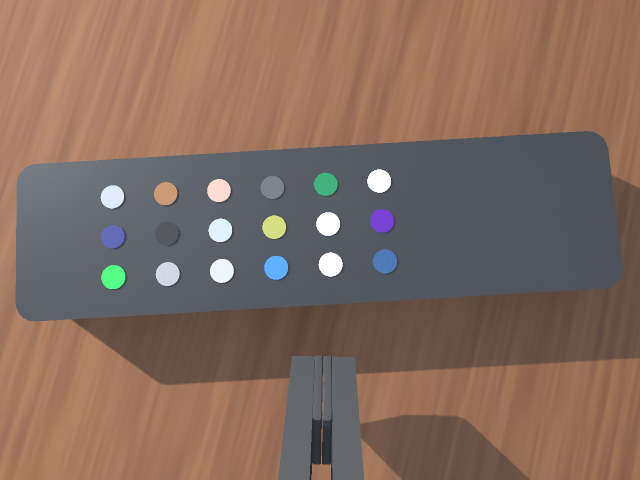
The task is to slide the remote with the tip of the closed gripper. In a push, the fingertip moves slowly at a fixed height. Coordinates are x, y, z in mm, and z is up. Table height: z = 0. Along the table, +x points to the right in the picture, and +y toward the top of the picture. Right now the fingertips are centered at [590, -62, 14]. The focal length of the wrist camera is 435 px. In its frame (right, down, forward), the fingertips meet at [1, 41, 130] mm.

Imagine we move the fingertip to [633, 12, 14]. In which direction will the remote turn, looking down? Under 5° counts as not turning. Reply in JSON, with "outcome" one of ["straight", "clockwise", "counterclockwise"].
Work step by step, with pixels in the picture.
The push goes from [323, 377] to [459, 136].
In the picture, it goes mostly up.
The center of mass is at [315, 228].
The push's line passes right of the center of mass.
Pushing up, right of the center of mass, turns it counterclockwise.
Answer: {"outcome": "counterclockwise"}
